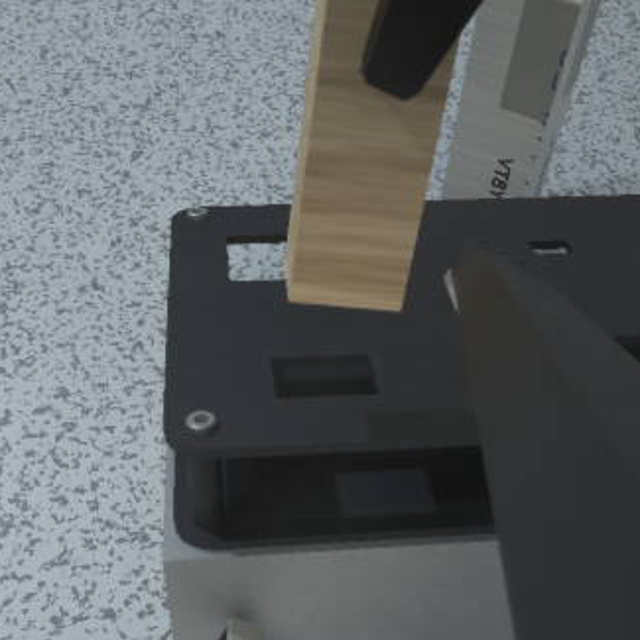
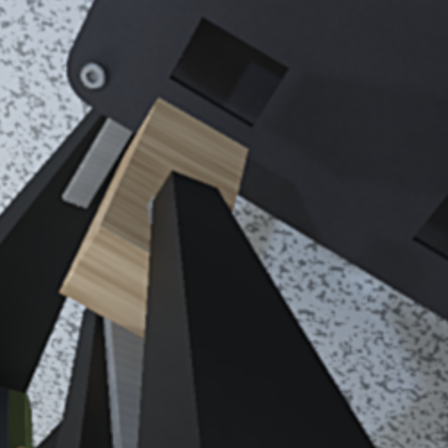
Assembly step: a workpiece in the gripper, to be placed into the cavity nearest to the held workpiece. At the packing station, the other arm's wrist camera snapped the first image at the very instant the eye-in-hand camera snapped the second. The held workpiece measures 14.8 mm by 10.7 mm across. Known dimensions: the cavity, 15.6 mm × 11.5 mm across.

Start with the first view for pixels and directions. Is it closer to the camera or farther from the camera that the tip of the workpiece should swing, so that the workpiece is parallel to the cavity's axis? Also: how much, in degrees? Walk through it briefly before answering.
If it were straight, the workpiece would be seen about 63° from end-on
It's seen about 64° from end-on
Its back end leans 64 - 63 = 1° farther from the camera, so its tip points closer to the camera
Answer: 1 degree farther
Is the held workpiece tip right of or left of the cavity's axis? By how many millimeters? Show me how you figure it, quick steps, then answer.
Tip at (340, 288), cavity at (323, 375)
Gap along the axis ≈ 18.0 mm
Pushed straight in, it lands at (336, 399)
Its miss has a component of 13.1 px right
Scale that way ≈ 6.63 px/mm
Offset = 13.1 / 6.63 = 2.0 mm
Answer: 2.0 mm right
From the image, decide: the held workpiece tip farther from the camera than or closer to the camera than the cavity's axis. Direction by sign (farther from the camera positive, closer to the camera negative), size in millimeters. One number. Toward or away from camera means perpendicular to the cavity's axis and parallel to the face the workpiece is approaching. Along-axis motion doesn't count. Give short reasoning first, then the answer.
The first view: tip at (340, 288), cavity at (323, 375)
The second view: tip at (185, 151), cavity at (227, 73)
Let g be the gap along the axis, d the offset away from the first view's camera, and s the offset to the right in the first view
s ≈ 2.0 mm
In the first view it looks 11.7 mm out along the axis: 0.85 g + 0.53 d = 11.7
In the second view it looks 12.6 mm out along the axis: 0.36 g - 0.93 d + 0.05 s = 12.6
Solving: g = 17.8 mm, d = -6.5 mm
Answer: -6.5
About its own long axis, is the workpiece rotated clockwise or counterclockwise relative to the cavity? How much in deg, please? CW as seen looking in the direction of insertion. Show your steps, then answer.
Across its tip, its midline runs from (286, 283) to (394, 293)
Matched to the cavity, that would run from (286, 284) to (394, 292)
So it's rolled about 2° clockwise
Answer: 2 degrees clockwise
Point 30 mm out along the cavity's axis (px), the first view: (329, 181)
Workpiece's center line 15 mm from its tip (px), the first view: (359, 177)
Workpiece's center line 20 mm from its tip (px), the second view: (161, 217)
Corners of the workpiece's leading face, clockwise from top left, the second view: (158, 97), (248, 148), (210, 203), (124, 155)
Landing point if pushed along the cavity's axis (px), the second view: (213, 111)
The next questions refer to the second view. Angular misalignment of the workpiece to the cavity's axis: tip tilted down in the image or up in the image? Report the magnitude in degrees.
3 degrees up
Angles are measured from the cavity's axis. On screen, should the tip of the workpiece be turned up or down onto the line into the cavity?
down
